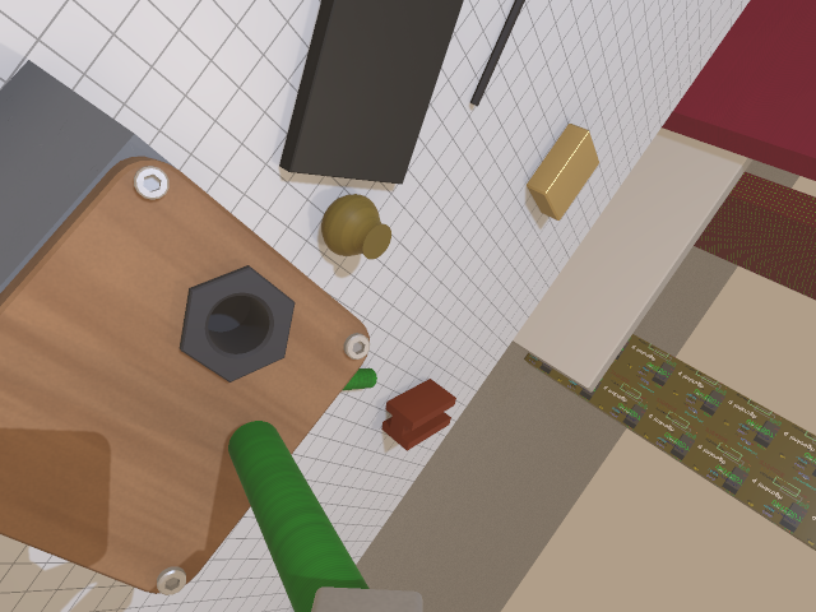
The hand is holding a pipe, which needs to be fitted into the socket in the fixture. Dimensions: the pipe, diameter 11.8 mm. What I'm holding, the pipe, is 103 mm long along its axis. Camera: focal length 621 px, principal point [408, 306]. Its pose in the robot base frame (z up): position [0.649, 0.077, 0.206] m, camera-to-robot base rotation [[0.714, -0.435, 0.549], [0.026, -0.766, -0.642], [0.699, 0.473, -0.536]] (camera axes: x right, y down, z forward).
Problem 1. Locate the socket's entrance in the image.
[240, 326]
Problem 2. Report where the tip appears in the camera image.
[254, 444]
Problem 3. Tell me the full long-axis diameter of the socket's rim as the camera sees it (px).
63
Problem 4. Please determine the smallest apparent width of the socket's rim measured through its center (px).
57
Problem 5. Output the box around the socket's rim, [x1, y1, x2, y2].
[208, 296, 270, 355]
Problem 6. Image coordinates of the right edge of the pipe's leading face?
[279, 438]
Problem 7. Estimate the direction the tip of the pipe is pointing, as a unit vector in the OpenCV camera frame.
[-0.45, -0.29, 0.85]
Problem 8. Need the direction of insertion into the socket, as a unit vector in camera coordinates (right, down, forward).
[-0.47, -0.24, 0.85]
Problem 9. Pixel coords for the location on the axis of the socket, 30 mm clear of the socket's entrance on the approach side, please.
[279, 371]
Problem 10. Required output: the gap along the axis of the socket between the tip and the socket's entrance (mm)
1
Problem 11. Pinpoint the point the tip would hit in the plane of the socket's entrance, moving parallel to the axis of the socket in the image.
[252, 441]
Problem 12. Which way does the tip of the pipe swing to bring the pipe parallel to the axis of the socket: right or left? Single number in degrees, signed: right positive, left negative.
-1
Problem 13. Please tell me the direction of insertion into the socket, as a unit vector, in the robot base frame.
[0.24, -0.37, -0.90]
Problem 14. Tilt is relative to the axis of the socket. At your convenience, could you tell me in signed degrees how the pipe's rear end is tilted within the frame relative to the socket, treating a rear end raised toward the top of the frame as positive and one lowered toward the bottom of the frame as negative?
-3°
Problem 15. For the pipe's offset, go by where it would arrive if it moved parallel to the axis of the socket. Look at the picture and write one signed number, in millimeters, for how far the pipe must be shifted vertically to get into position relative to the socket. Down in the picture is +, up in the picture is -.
-28 mm
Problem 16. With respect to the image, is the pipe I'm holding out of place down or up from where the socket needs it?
down
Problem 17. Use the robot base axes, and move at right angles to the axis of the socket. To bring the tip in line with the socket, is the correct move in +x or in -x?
+x
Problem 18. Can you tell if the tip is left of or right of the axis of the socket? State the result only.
right
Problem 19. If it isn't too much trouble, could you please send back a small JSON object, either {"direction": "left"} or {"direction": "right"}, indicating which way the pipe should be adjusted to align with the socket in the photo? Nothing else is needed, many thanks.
{"direction": "left"}
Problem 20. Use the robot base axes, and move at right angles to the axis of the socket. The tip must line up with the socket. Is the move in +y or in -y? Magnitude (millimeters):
26 mm +y
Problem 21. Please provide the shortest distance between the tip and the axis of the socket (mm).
28
